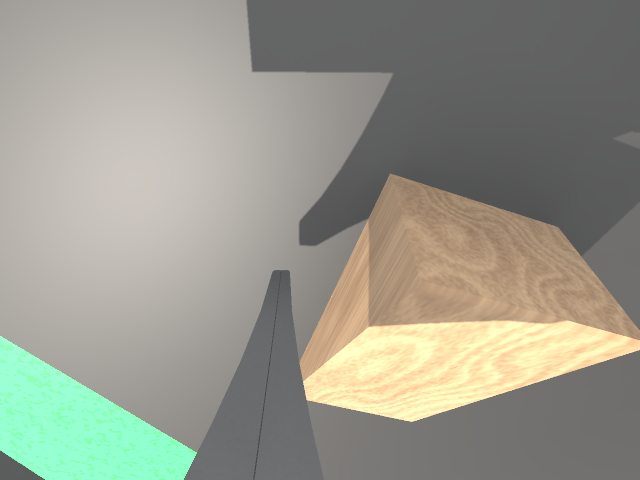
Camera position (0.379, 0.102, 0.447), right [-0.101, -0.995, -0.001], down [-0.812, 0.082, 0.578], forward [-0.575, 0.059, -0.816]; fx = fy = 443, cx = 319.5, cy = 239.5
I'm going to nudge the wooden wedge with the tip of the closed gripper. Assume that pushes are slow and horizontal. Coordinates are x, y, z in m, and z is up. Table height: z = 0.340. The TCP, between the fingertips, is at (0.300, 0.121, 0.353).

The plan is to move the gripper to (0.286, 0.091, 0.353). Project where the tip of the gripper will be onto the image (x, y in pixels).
(389, 307)

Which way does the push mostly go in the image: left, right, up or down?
right

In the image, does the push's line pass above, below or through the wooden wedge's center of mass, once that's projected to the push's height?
Through it

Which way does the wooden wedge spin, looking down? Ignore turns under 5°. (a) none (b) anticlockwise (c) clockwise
a

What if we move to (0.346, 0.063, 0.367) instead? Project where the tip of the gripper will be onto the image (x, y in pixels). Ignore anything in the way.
(548, 115)
